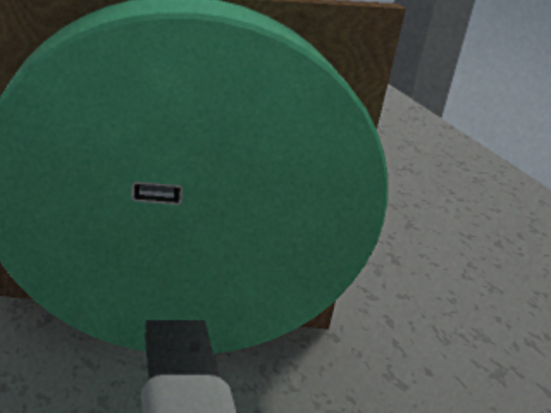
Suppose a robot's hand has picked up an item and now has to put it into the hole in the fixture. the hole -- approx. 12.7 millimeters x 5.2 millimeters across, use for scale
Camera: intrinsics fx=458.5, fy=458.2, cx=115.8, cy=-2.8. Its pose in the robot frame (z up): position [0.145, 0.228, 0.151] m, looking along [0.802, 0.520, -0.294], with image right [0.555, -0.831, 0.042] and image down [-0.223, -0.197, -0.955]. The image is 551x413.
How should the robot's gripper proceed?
Tilt the item's tail end 6° left and 5° to the far side, pivoting on its tip. Shift the item 0.0032 m left and 0.0014 m to the near side. Then slide it straight in.

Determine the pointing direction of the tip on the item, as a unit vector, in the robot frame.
[0.82, 0.57, -0.09]

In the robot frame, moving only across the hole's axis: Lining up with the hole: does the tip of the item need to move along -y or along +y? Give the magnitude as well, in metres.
+y, 0.0029 m

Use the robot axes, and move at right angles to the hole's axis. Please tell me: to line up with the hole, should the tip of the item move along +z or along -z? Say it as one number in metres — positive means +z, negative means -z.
0.0011

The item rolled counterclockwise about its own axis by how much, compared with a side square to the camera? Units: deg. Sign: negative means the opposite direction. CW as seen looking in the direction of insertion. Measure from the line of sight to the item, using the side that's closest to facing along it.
-12
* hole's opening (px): (156, 193)
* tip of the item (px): (174, 328)
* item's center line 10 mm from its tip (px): (183, 379)
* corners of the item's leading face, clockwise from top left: (145, 318), (205, 319), (203, 337), (144, 337)
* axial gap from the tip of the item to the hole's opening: 0.0372 m
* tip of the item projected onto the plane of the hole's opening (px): (168, 197)
